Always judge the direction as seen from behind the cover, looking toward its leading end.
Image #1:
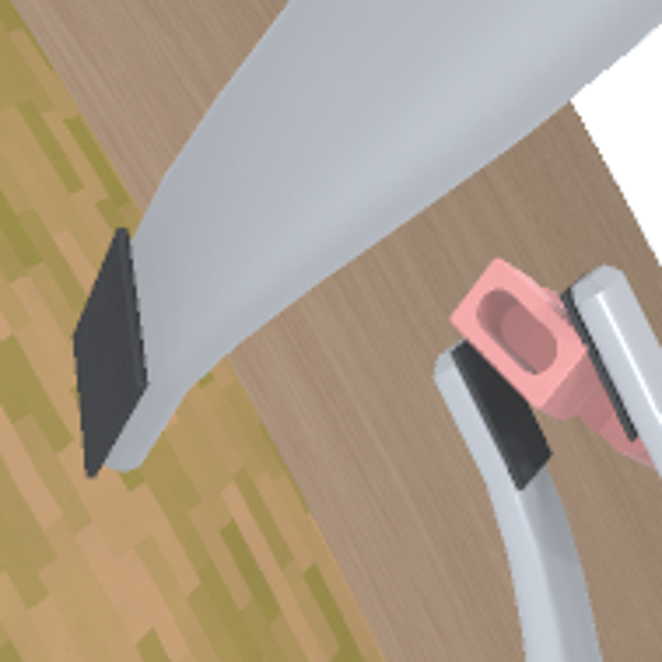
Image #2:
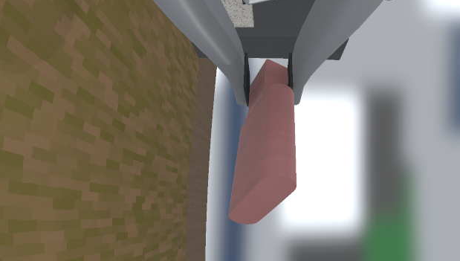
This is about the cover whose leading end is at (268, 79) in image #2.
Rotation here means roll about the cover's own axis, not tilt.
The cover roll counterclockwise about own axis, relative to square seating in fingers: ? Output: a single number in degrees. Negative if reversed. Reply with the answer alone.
-28
